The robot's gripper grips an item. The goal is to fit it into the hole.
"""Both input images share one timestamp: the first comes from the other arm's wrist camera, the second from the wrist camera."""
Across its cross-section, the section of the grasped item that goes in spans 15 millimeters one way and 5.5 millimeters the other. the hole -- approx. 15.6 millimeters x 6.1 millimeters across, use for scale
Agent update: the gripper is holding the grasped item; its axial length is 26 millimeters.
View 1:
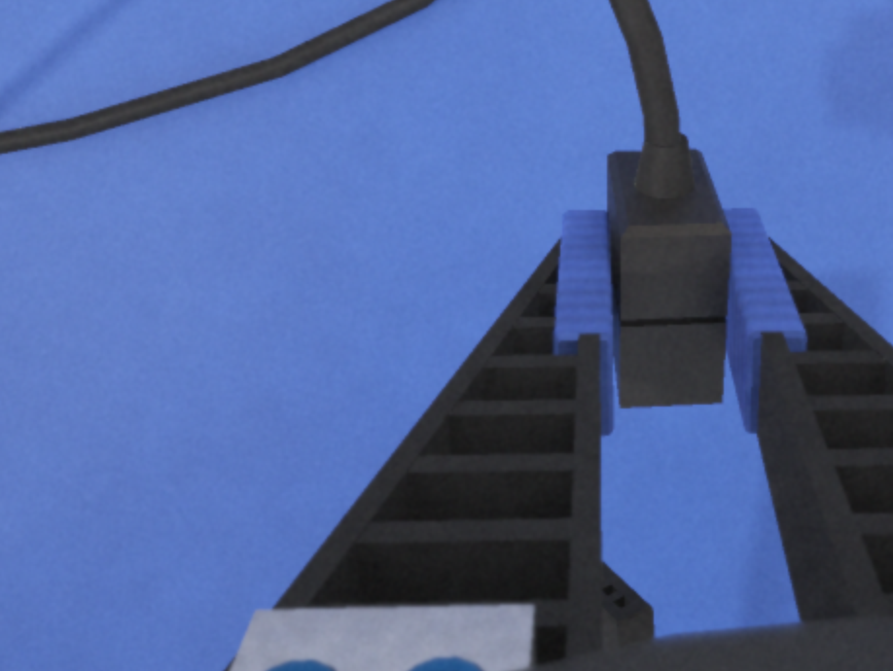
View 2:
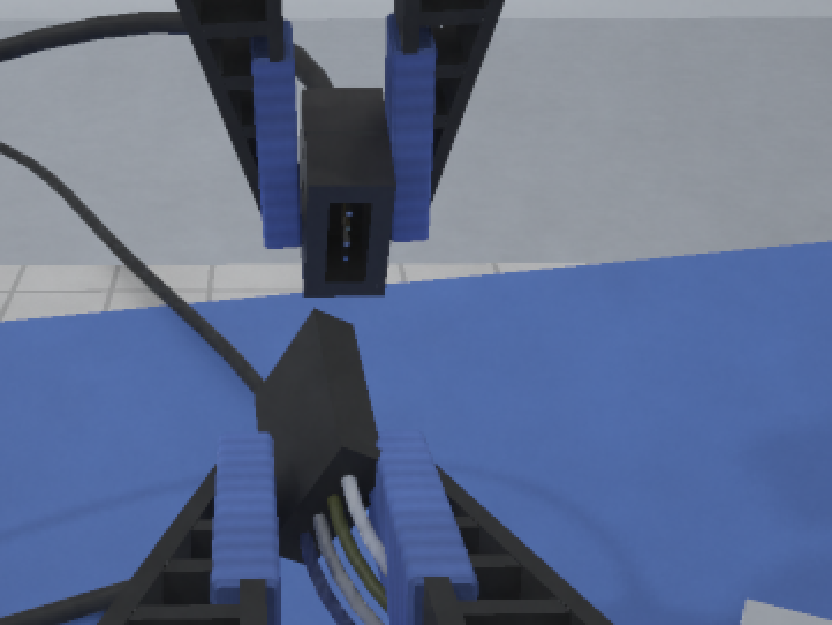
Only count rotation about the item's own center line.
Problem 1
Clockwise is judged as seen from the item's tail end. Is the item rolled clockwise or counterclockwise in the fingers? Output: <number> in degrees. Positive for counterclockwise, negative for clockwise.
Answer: -29

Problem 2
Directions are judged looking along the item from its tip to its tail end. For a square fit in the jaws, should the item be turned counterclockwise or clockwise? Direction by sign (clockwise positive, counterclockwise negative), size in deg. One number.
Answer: 29

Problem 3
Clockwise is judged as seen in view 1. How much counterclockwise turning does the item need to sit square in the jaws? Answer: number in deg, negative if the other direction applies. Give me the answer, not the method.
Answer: -29

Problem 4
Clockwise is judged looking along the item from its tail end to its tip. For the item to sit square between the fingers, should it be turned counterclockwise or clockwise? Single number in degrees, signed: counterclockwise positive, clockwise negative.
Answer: 29
